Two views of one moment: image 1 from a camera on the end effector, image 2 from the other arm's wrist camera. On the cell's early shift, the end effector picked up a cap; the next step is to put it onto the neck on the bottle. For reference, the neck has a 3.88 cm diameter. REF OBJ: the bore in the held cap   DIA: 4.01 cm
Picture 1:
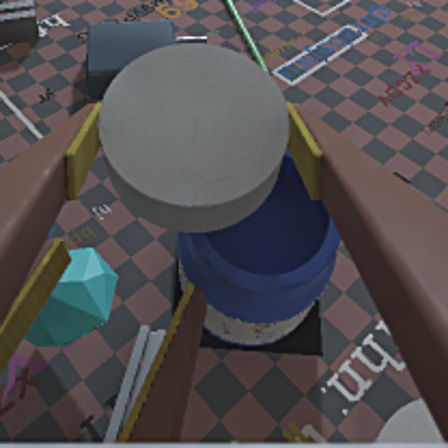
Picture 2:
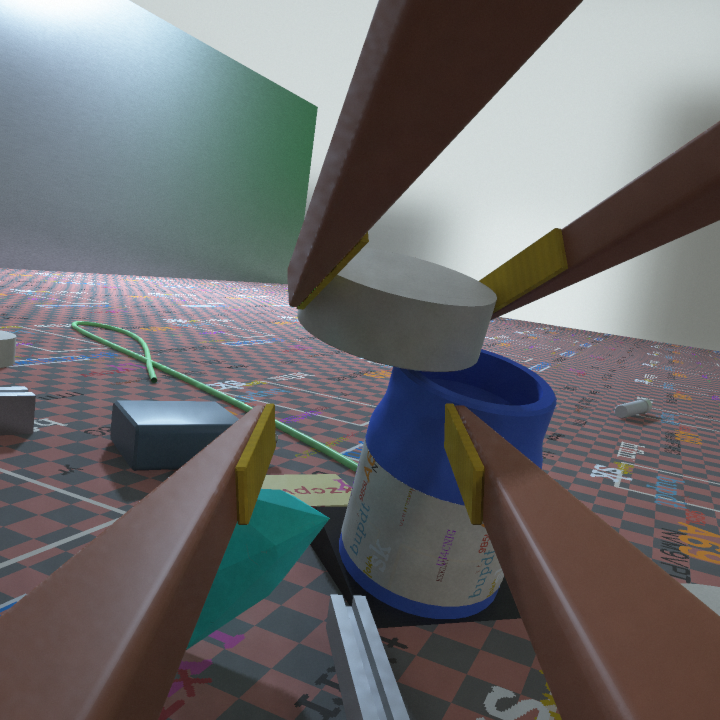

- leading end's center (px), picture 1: (193, 148)
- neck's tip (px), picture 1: (264, 208)
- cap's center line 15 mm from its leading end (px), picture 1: (194, 117)
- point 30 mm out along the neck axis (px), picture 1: (279, 151)
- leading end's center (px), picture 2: (388, 333)
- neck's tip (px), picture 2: (476, 373)
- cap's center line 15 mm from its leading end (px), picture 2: (403, 274)
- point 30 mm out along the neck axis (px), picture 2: (514, 250)
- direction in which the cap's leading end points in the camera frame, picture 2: [-0.22, 0.91, 0.34]
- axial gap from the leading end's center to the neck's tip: 2 mm
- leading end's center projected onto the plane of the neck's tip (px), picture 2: (385, 342)
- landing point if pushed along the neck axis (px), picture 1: (193, 152)

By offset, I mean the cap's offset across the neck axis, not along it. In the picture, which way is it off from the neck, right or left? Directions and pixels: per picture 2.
left

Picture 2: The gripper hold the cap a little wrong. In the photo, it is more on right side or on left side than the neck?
Left side

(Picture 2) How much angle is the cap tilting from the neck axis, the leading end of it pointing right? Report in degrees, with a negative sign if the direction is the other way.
-0.1

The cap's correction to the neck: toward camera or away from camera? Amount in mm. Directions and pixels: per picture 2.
Toward camera, 4 mm.

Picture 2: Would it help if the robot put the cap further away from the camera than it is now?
No

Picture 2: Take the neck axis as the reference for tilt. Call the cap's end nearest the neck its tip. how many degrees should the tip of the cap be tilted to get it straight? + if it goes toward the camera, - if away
-1.8°

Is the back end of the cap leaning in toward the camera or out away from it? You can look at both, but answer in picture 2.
away
